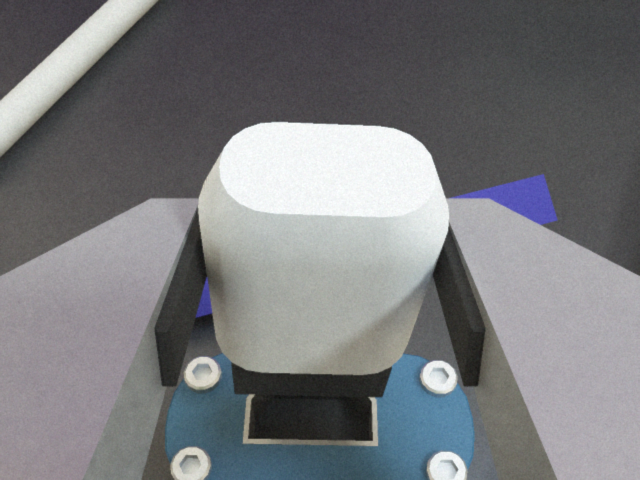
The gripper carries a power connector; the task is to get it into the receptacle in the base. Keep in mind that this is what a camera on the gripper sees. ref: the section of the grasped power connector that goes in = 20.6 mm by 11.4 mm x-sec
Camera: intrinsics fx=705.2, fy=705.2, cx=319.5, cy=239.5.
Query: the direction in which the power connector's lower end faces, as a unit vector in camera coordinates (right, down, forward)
[-0.06, 0.57, 0.82]

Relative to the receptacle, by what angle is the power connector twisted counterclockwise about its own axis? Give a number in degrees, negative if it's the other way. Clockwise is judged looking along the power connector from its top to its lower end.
1

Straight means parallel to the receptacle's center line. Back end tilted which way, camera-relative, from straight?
Toward the camera.

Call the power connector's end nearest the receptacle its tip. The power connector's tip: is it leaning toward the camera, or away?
away

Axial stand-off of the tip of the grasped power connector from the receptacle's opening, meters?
0.0230 m

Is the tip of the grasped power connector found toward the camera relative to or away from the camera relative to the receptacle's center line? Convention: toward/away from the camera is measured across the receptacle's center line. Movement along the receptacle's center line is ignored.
toward

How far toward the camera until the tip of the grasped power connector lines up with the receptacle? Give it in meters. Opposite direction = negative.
-0.0024

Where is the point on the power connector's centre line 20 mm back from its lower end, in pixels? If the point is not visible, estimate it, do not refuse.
(316,288)

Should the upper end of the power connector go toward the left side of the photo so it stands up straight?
Yes

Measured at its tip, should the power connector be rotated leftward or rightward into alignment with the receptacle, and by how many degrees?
Rightward, 3°

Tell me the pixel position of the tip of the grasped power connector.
(309,359)

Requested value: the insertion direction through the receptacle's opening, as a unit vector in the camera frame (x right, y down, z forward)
[0.00, 0.59, 0.81]

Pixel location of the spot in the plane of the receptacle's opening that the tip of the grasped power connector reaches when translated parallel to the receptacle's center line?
(310,420)

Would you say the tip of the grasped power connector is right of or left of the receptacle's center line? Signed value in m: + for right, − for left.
-0.0002

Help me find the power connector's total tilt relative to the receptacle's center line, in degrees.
4 degrees
